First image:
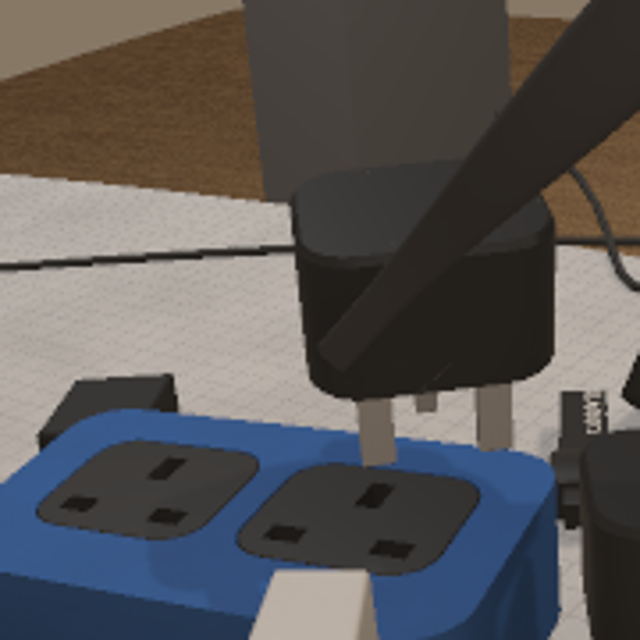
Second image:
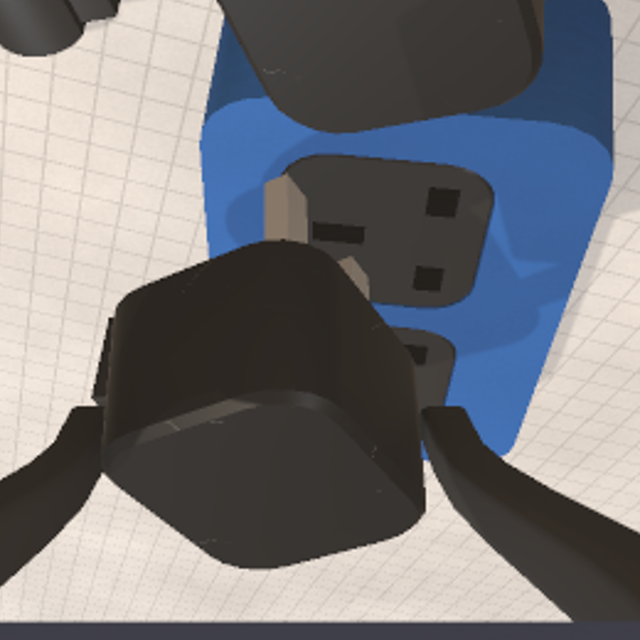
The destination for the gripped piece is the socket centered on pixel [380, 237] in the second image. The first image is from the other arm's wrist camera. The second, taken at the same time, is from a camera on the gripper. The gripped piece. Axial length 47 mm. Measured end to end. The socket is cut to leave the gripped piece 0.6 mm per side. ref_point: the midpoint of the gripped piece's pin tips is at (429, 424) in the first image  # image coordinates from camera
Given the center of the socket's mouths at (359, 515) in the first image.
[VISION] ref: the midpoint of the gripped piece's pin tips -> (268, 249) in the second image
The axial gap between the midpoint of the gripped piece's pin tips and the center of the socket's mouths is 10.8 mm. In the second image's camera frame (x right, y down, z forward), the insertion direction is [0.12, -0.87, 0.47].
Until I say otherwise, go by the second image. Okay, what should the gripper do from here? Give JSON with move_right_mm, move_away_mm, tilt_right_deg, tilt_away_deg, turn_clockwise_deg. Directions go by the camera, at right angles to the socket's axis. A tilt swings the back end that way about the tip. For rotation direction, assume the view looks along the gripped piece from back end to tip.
{"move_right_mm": 18.8, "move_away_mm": 7.2, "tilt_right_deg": -7, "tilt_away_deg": 5, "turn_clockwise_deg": 30}
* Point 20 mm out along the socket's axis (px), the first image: (346, 420)
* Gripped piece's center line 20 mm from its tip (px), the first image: (425, 336)
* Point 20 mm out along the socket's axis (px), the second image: (371, 333)
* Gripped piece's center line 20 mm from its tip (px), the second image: (268, 345)
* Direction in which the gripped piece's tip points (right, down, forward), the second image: [0.00, -0.83, 0.56]
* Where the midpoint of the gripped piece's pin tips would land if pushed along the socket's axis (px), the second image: (276, 198)
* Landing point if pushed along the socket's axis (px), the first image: (434, 472)
